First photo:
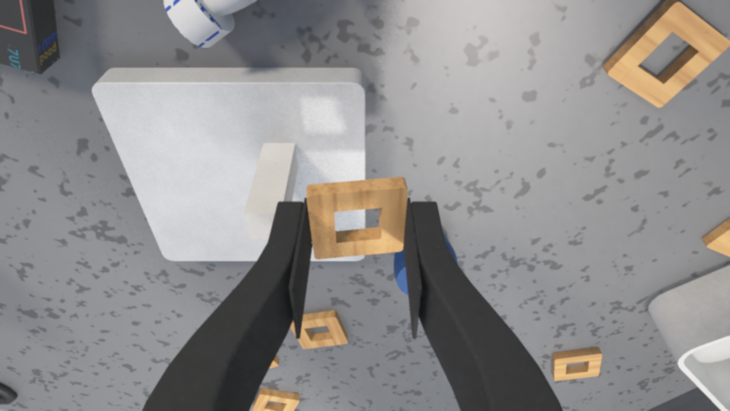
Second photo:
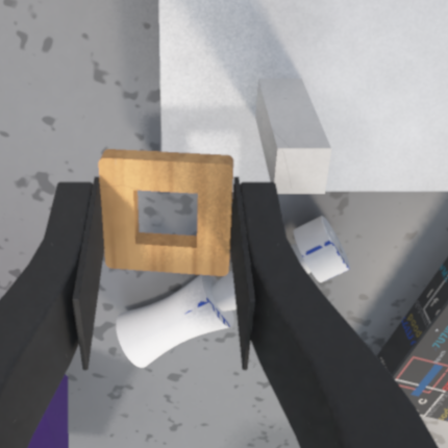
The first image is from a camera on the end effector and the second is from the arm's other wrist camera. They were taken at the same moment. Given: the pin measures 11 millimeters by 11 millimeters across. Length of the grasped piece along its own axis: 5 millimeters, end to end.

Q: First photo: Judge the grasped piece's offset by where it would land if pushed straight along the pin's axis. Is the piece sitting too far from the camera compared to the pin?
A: No

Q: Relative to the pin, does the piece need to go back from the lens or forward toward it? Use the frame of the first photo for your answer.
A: Back from the lens, 12.2 mm.

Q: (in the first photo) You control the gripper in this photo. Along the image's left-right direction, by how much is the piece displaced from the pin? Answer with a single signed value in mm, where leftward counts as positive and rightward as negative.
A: -26.2 mm

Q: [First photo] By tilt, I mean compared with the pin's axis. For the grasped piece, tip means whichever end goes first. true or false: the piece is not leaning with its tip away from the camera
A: true

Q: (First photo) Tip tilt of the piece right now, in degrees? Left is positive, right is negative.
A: +7°
